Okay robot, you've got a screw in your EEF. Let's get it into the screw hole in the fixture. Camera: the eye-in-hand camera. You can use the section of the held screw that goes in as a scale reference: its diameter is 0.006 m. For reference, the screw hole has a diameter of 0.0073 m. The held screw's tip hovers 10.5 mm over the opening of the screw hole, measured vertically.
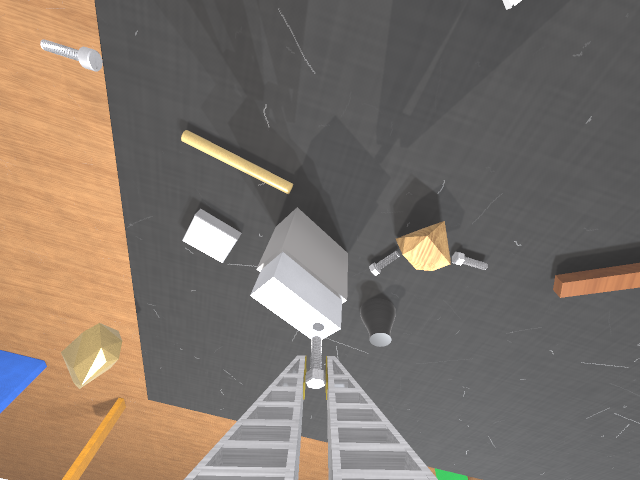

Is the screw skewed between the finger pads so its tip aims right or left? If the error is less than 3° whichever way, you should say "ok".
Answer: ok
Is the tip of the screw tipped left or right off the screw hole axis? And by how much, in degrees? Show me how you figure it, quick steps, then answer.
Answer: Tip at (316, 339)
20 mm back along its center line: (315, 372)
If it were straight, that would be at (312, 372)
The difference has a component of 3.5 px right
At about 2.01 px/mm, that's 3.5 / 2.01 = 1.7 mm
Its back end leans asin(1.7 / 20) = 5° that way, so its tip points left
Answer: left, 5°
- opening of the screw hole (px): (318, 327)
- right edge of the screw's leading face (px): (321, 339)
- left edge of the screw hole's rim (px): (312, 326)
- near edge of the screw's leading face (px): (317, 335)
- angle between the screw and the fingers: 17°
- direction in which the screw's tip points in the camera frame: [0.01, -0.54, 0.84]
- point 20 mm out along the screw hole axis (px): (314, 356)
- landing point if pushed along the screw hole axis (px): (318, 324)
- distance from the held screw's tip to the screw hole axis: 2.5 mm
